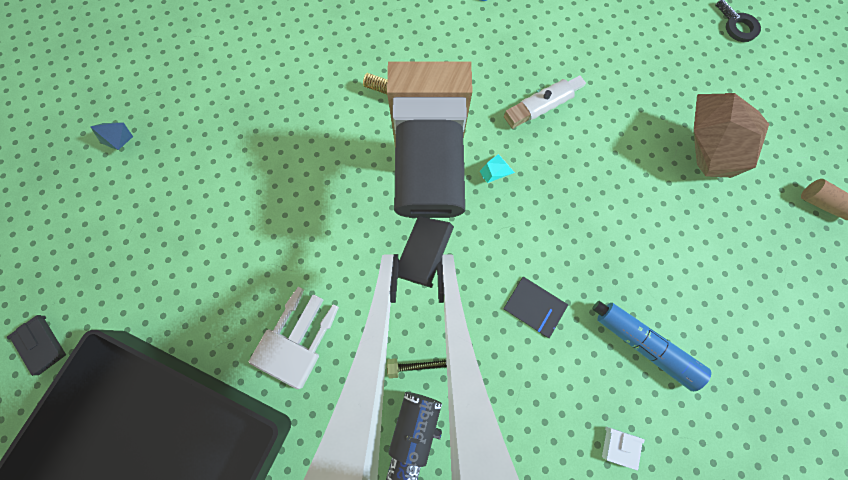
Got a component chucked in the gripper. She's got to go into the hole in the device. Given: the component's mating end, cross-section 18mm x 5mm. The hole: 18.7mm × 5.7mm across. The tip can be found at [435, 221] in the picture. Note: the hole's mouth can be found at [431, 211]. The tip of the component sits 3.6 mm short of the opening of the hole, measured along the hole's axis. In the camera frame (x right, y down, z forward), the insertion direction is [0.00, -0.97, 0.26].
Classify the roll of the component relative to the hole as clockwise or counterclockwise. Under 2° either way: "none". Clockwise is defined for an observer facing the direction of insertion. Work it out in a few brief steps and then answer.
Across its tip, its midline runs from [420, 217] to [452, 224]
Matched to the hole, that would run from [417, 214] to [454, 228]
So it's rolled about 29° counterclockwise
=> counterclockwise

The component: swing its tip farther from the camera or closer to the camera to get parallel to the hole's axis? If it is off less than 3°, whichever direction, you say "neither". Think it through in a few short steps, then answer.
If it were straight, the component would be seen about 73° from end-on
It's seen about 73° from end-on
Its tail end leans 73 - 73 = 0°
=> neither

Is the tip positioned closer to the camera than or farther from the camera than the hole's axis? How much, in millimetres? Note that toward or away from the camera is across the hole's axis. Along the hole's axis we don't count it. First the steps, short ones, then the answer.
Tip at [435, 221], hole at [431, 211]
Gap along the axis ≈ 3.6 mm
Pushed straight in, it lands at [435, 213]
Its miss has a component of 2.2 px farther from the camera
Scale that way ≈ 0.7 px/mm
Offset = 2.2 / 0.7 = 3.1 mm
=> 3.1 mm farther

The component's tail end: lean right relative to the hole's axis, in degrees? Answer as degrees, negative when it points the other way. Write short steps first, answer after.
Tip at [435, 221]
20 mm back along its center line: [419, 260]
If it were straight, that would be at [436, 263]
The difference has a component of 16.6 px left
At about 2.24 px/mm, that's 16.6 / 2.24 = 7.4 mm
Its tail end leans asin(7.4 / 20) = 22° that way, so its tip points right
=> -22

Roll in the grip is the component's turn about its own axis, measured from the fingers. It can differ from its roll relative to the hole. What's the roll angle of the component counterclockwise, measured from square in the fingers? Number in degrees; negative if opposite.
29

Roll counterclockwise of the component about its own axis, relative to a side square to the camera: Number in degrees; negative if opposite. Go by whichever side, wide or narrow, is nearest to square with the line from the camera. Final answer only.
34
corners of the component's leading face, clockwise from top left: [417, 215], [450, 221], [454, 226], [422, 220]
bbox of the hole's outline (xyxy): [410, 209, 452, 213]
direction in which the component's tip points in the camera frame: [0.37, -0.90, 0.24]
